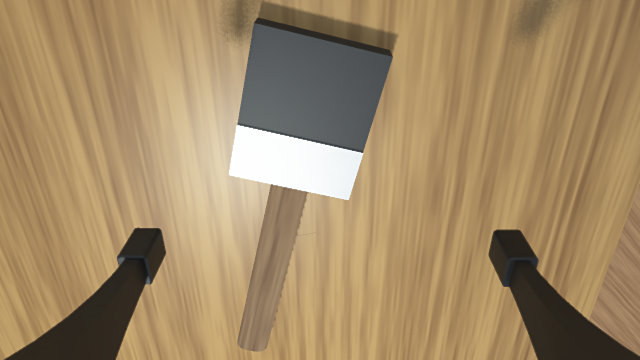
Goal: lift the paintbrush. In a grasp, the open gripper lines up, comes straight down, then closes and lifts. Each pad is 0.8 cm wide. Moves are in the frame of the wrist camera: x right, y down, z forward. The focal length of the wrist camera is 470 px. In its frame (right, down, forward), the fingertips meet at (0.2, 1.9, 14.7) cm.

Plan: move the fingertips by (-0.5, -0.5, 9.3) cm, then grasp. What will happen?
It's held firmly, and lifts cleanly.

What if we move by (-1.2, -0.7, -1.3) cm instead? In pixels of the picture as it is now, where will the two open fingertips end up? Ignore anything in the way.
(106, 222) and (464, 224)

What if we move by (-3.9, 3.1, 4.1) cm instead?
(100, 304) and (354, 306)
